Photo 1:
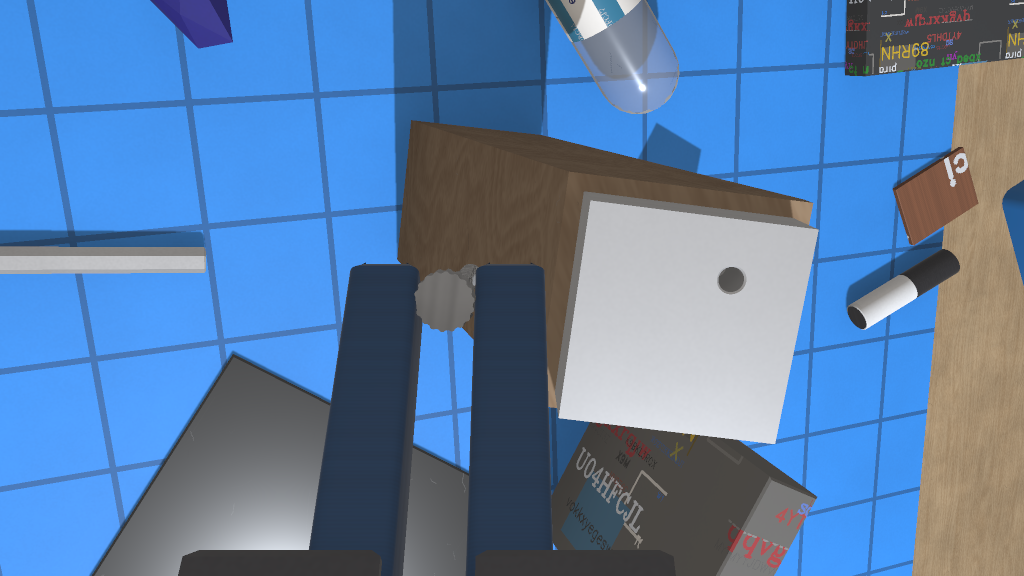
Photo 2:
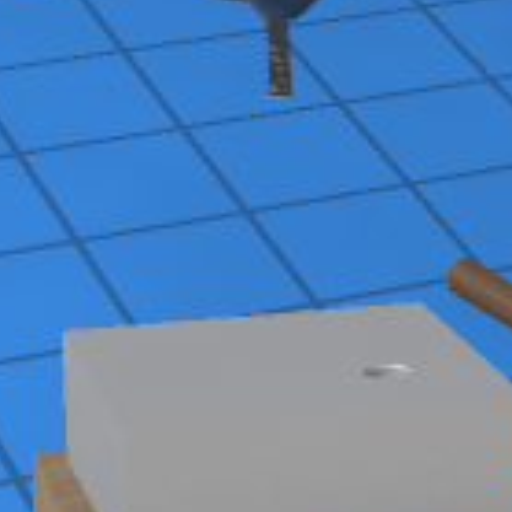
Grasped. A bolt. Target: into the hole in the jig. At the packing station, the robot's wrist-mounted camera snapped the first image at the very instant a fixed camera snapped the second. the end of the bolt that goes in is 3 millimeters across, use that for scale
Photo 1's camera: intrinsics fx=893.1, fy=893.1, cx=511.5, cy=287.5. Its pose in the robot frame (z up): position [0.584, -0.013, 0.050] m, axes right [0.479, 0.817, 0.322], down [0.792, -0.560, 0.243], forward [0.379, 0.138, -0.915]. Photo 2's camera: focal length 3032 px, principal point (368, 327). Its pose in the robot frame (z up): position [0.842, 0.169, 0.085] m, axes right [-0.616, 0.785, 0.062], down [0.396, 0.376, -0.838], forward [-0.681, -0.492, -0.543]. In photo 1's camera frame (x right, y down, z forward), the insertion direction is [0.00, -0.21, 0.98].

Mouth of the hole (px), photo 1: (731, 279)
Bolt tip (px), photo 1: (471, 274)
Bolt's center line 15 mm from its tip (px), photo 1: (450, 295)
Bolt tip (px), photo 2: (280, 97)
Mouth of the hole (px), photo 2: (387, 371)
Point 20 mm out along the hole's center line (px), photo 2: (383, 156)
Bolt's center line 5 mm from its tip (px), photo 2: (278, 48)
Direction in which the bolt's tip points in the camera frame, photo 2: [0.03, 0.99, 0.13]
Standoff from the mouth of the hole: 18.5 mm
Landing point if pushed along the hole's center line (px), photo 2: (285, 272)
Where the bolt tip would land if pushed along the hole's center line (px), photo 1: (476, 250)
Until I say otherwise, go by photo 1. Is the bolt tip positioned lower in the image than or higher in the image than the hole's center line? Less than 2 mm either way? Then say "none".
Higher
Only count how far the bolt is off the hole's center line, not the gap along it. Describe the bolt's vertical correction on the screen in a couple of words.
Move it down
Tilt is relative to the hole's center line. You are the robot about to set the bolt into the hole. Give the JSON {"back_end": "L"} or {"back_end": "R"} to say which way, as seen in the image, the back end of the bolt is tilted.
{"back_end": "L"}
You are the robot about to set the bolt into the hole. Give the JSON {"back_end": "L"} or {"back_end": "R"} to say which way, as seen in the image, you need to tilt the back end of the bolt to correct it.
{"back_end": "R"}
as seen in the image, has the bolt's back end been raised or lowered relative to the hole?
it's been raised.
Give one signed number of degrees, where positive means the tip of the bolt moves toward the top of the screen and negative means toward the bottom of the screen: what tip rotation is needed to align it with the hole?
2
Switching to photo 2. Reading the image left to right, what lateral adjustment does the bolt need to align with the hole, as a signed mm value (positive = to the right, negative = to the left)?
+9.7 mm
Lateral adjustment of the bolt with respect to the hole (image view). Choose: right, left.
Right
